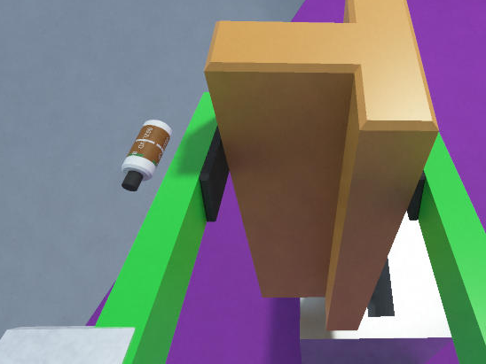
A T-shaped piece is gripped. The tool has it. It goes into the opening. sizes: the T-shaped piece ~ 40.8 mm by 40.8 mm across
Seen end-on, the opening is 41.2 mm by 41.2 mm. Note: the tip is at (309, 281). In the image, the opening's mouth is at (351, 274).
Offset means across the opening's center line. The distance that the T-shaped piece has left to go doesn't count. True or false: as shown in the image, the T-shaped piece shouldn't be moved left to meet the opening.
True
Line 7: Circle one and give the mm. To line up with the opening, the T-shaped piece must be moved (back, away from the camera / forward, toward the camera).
Back, away from the camera, 16 mm
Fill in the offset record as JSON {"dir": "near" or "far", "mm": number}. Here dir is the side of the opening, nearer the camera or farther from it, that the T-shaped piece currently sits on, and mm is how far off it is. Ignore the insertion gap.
{"dir": "near", "mm": 16}
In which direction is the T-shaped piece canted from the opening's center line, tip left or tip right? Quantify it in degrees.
Left, 1°
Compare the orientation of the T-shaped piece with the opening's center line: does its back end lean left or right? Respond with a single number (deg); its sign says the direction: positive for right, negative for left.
1
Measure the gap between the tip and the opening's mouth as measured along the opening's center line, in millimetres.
31 mm
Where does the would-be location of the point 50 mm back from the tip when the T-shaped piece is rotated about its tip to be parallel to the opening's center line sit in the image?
(308, 236)
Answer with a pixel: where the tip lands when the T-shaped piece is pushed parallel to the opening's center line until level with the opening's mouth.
(309, 301)
